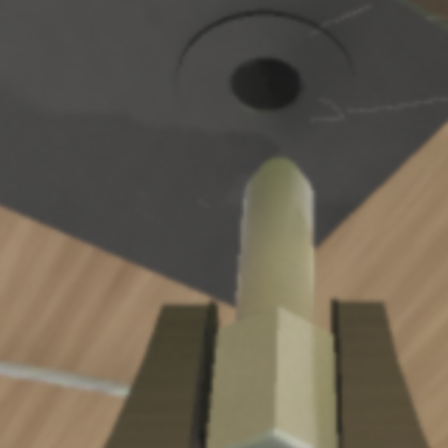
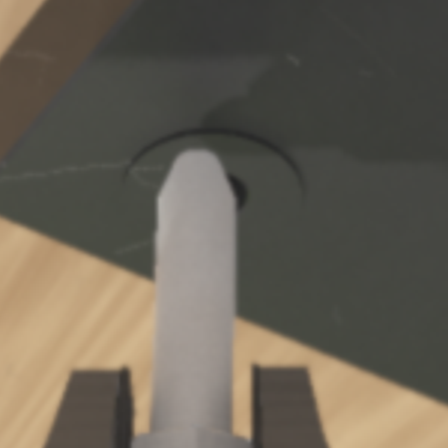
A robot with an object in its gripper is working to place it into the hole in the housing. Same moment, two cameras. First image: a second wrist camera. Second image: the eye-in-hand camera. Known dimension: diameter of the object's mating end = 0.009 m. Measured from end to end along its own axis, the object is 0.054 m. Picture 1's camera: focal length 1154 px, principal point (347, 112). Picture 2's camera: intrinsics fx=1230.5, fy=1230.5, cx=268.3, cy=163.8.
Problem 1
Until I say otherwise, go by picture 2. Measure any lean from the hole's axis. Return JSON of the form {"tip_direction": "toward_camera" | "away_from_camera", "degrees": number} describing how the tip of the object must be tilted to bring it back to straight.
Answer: {"tip_direction": "away_from_camera", "degrees": 11}
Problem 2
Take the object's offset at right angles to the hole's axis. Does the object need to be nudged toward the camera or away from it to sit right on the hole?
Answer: Away from it
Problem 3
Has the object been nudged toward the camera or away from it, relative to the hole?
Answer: Toward it
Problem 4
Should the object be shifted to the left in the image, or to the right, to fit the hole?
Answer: It should be shifted to the right.
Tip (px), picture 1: (279, 173)
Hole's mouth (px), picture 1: (266, 87)
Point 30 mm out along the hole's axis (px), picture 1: (259, 256)
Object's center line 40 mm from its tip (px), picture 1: (272, 379)
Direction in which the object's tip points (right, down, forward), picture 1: [-0.03, -0.50, 0.86]
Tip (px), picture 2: (197, 162)
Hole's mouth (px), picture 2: (212, 197)
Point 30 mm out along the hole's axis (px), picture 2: (209, 392)
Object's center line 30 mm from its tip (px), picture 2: (192, 394)
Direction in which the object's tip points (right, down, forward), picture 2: [-0.01, -0.84, 0.55]
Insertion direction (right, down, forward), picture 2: [-0.02, -0.72, 0.69]
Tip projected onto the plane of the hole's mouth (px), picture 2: (198, 135)
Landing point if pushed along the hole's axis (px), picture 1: (279, 150)
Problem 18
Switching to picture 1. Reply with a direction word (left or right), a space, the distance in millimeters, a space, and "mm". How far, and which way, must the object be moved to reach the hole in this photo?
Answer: left 2.1 mm
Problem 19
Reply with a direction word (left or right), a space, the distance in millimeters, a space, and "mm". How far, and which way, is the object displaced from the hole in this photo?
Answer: right 2.1 mm
